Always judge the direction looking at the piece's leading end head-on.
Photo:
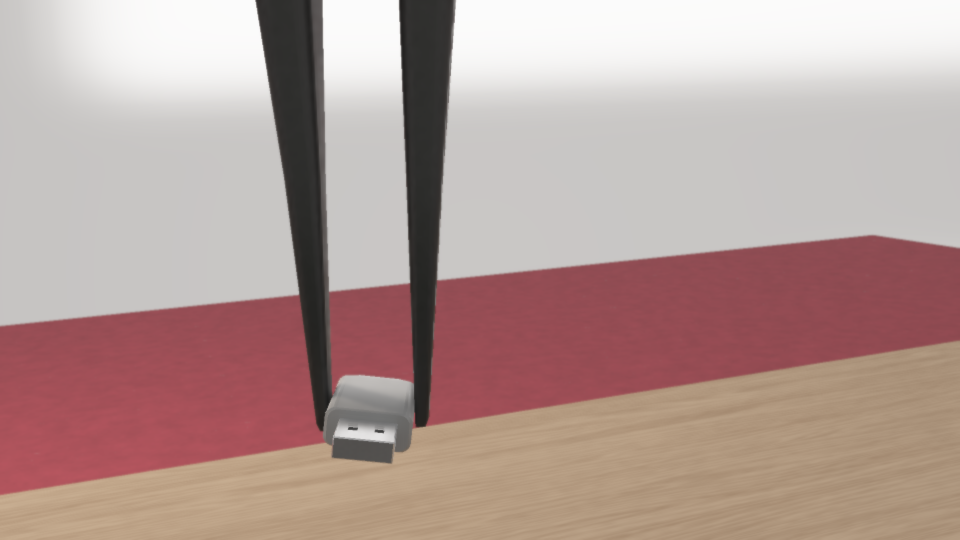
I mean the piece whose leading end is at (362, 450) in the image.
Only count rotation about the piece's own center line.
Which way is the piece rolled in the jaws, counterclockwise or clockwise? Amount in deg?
Clockwise, 9°
